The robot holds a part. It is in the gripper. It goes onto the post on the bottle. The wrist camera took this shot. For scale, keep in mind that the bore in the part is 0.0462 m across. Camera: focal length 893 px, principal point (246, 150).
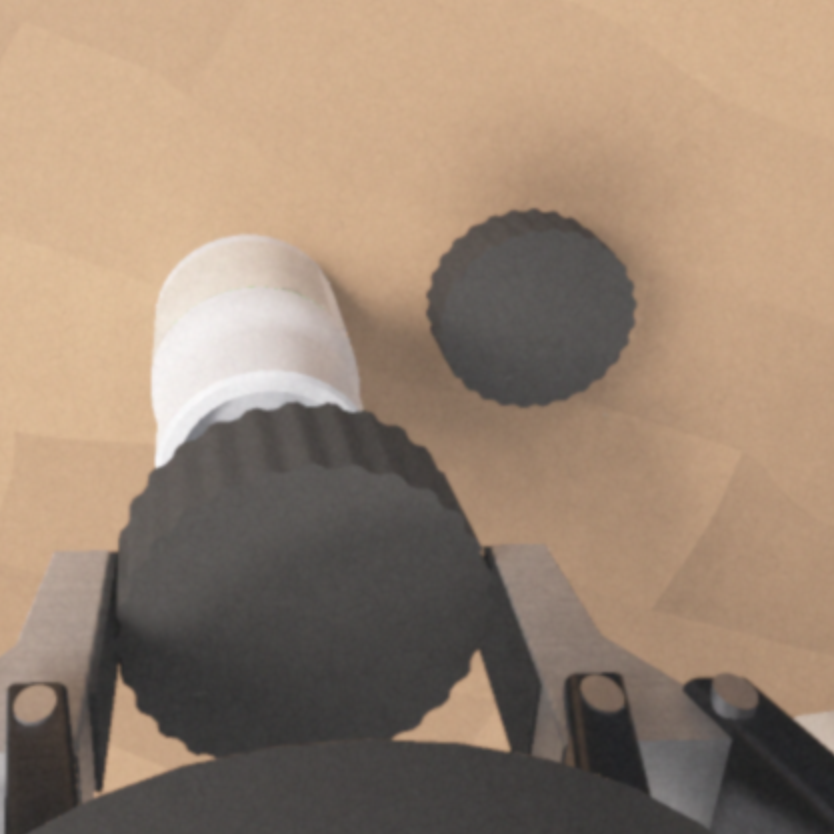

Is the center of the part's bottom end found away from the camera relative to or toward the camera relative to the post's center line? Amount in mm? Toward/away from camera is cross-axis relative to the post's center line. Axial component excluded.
toward, 18 mm
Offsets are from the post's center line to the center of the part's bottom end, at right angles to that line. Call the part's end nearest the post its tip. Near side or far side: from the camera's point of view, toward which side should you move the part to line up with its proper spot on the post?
Far side
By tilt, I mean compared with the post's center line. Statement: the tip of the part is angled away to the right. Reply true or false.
false
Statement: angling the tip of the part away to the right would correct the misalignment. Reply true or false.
true
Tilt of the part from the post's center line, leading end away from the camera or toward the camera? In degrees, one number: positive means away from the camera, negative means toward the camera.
0.5
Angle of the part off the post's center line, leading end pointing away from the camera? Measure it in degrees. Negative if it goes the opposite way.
0.5
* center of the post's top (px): (266, 469)
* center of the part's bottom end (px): (290, 551)
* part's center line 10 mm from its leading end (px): (302, 603)
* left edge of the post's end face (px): (161, 485)
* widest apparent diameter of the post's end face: 211 px
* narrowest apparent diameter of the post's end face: 176 px
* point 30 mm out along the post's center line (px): (282, 584)
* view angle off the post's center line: 38.2 deg
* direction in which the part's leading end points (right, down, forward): [-0.12, -0.30, 0.95]
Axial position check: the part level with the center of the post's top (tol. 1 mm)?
no
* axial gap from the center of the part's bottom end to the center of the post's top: 43 mm
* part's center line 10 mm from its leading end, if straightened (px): (298, 604)
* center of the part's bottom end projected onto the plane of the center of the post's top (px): (265, 389)
